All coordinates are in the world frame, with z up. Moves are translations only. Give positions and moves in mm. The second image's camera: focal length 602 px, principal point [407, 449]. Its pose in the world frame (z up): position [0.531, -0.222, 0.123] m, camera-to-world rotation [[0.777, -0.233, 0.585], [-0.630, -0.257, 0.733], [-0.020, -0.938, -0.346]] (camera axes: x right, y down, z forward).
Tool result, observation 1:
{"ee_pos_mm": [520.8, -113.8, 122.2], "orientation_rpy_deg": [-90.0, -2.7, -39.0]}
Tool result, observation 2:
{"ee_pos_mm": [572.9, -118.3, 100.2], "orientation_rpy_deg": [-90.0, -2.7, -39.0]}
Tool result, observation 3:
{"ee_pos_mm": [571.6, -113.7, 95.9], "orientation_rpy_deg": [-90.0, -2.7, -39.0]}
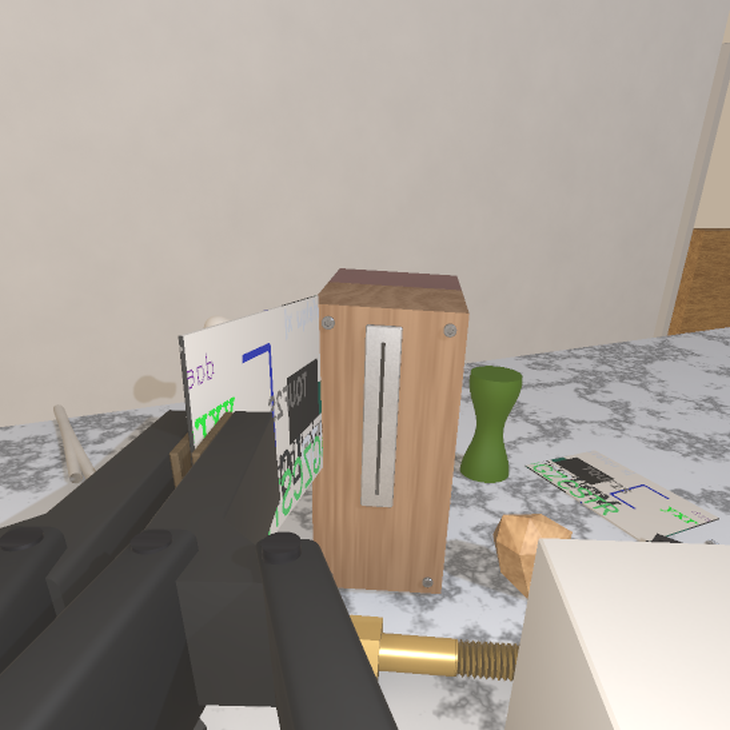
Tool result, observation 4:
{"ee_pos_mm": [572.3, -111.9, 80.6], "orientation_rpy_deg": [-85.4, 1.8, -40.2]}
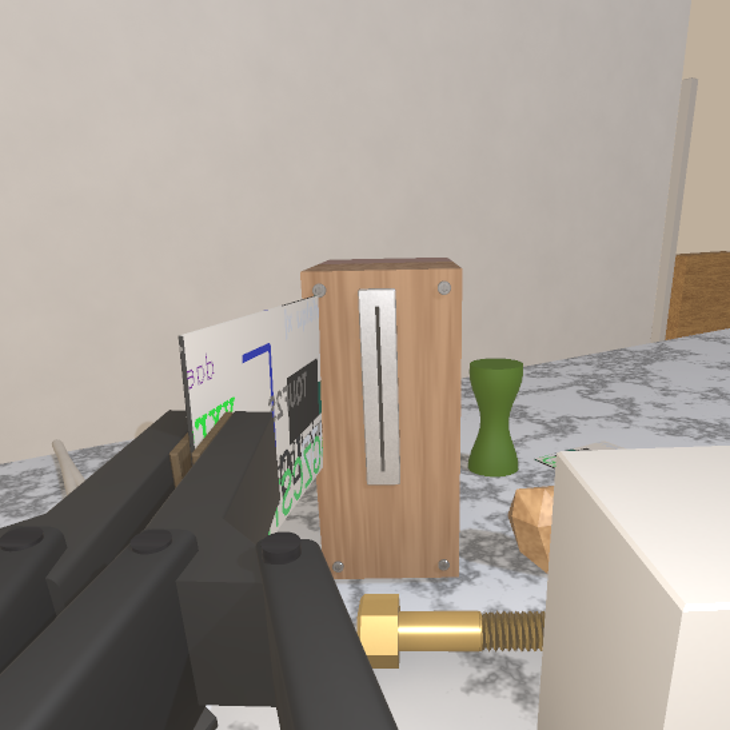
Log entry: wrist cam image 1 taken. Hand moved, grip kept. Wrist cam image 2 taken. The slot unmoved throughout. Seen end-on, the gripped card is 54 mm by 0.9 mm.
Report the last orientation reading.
[-85.4, 1.8, -40.2]

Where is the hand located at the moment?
[572.3, -111.9, 80.6]
